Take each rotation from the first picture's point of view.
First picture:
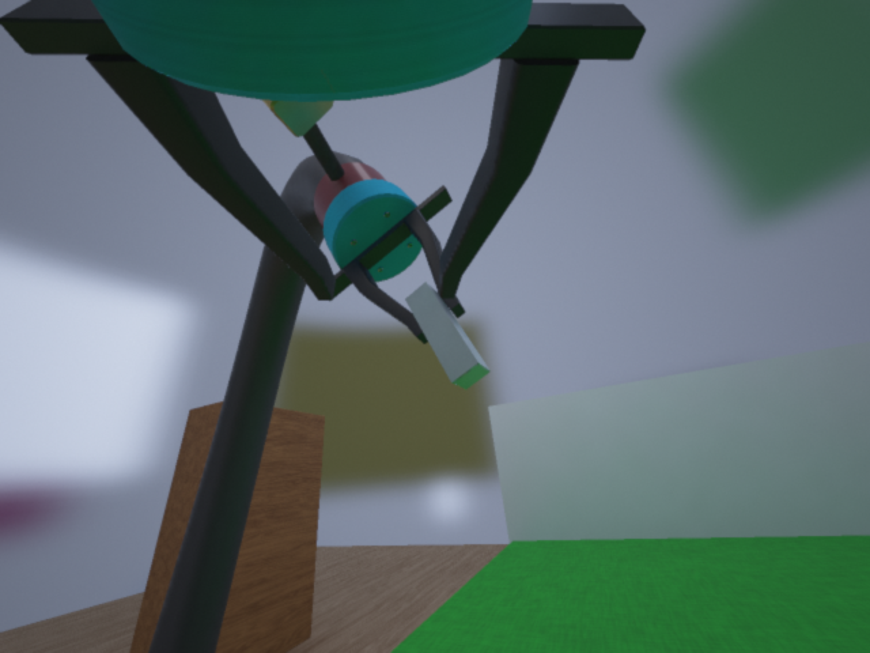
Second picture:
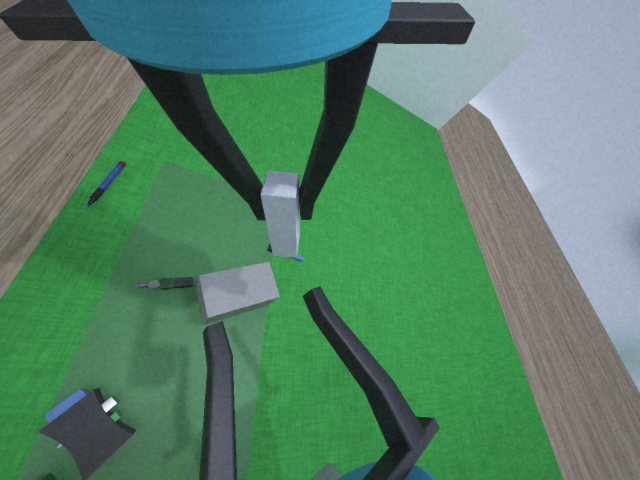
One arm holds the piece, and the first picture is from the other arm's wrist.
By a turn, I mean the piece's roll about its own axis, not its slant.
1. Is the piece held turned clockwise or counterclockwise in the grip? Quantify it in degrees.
6° counterclockwise
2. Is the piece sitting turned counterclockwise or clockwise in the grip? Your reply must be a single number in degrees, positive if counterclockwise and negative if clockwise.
6
